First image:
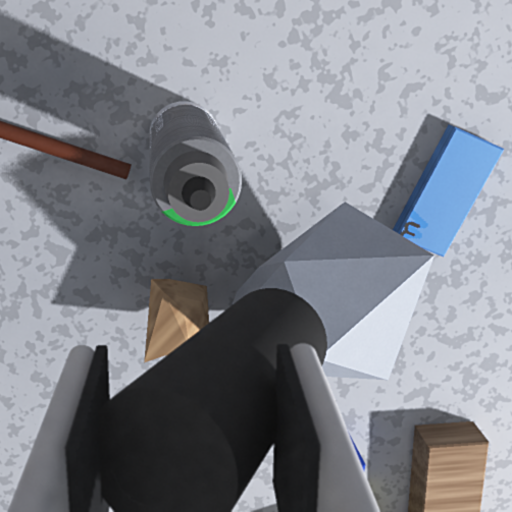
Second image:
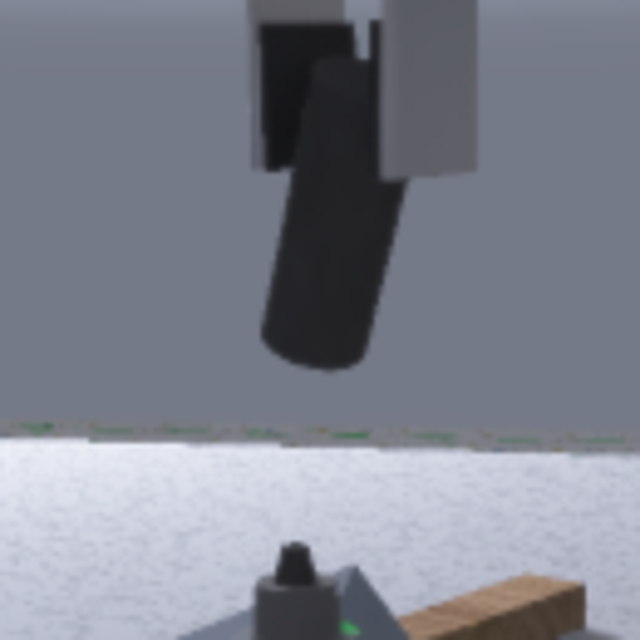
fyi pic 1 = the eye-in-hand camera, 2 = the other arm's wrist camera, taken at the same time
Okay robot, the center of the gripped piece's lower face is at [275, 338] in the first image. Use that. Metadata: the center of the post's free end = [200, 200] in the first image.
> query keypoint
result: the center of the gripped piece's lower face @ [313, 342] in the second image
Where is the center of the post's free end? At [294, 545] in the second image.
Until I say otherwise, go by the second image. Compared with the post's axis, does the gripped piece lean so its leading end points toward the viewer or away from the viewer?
Away

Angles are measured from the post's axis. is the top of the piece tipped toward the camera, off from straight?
yes

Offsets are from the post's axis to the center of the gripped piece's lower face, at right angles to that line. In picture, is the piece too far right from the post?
Yes

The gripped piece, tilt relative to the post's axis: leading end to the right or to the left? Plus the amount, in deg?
Left, 12°

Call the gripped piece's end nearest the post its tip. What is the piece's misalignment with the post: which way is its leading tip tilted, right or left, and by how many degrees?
Left, 12 degrees

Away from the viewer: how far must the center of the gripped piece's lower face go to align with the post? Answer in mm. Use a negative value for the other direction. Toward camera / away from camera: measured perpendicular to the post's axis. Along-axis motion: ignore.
-19
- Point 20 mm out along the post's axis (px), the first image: [208, 231]
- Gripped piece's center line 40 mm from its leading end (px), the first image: [181, 441]
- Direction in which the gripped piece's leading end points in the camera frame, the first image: [0.38, -0.16, 0.91]
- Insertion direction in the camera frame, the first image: [-0.06, -0.32, 0.94]
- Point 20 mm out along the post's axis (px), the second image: [290, 420]
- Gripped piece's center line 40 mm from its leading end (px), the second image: [362, 118]
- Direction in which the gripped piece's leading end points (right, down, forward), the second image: [-0.23, 0.79, 0.57]
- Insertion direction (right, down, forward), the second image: [0.01, 0.98, 0.21]
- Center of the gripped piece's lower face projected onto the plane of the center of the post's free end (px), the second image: [318, 520]
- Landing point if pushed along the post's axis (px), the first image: [250, 272]

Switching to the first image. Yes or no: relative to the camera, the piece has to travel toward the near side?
Yes

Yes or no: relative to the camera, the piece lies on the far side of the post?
Yes
